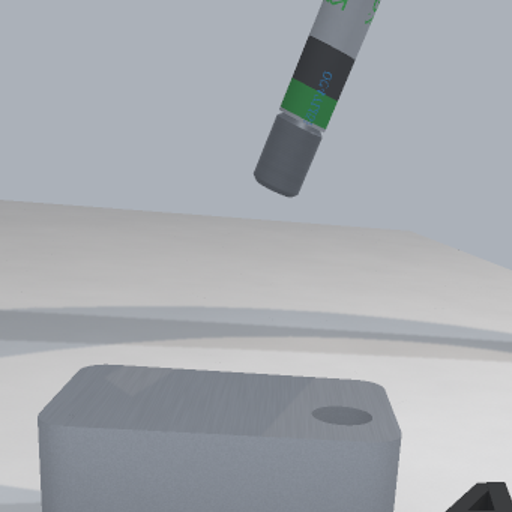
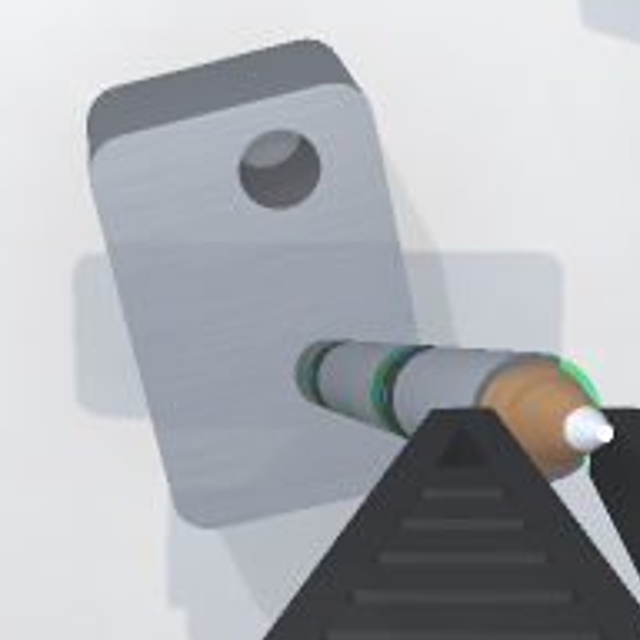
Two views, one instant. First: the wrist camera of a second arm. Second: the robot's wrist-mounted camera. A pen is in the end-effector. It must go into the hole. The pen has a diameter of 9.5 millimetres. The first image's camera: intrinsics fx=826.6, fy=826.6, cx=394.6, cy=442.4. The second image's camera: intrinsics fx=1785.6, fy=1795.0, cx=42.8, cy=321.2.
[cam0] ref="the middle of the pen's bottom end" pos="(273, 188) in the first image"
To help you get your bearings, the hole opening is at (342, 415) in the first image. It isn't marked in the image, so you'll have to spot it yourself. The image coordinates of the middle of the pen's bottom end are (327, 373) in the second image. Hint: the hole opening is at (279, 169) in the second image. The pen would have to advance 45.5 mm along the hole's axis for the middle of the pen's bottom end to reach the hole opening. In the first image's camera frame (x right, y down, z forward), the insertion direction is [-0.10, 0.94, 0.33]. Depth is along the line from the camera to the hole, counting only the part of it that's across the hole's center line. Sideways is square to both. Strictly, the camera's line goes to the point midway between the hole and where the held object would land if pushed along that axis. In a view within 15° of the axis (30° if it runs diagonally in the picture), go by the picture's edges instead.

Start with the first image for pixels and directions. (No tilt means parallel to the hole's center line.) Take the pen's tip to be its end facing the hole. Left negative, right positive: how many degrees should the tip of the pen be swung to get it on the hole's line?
20°
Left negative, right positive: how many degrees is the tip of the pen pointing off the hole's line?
-20°
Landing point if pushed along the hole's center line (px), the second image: (290, 269)
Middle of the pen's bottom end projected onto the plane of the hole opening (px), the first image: (263, 408)
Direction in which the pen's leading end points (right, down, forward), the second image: [0.03, 0.00, 1.00]
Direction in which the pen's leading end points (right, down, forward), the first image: [-0.44, 0.84, 0.32]
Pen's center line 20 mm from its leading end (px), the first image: (314, 89)
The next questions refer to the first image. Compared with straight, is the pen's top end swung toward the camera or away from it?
The top end is swung toward the camera.
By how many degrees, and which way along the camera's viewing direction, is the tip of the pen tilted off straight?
3° away from the camera
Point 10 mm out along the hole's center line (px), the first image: (345, 370)
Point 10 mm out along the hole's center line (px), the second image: (286, 186)
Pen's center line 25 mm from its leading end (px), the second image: (352, 378)
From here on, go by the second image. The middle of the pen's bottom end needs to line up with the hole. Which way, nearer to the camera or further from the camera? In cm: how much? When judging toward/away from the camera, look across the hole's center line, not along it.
Nearer, 1.65 cm
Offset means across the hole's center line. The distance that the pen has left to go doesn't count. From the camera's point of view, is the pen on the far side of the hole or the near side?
The far side
